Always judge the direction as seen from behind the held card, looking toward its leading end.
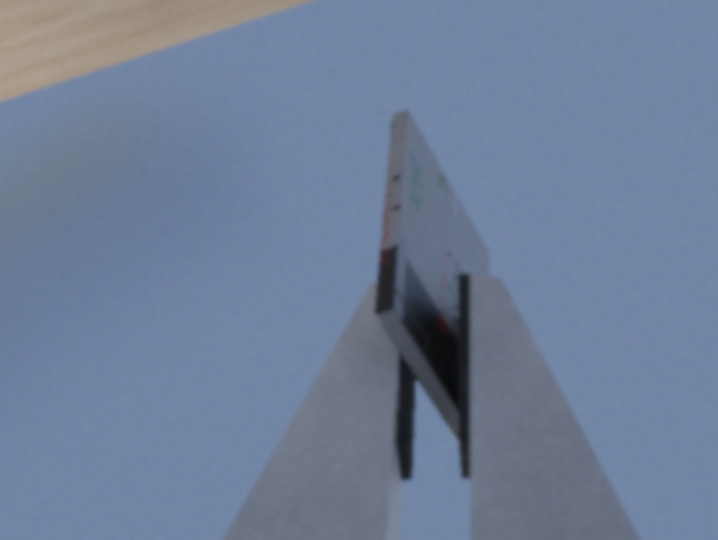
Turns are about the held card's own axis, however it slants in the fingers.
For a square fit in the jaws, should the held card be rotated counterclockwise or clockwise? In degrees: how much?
Clockwise, 22°
